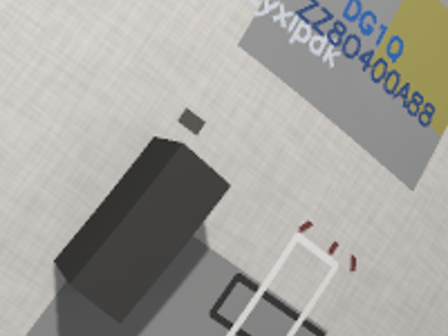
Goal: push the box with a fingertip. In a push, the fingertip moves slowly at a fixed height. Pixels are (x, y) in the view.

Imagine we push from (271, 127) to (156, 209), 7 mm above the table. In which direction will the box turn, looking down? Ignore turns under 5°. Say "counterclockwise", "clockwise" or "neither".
neither
